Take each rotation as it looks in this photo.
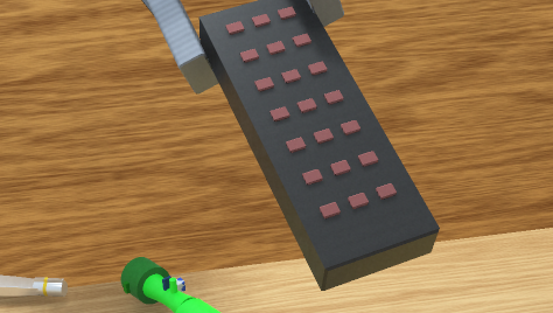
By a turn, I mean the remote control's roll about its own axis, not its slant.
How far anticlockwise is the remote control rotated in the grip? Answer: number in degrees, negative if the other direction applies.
-19
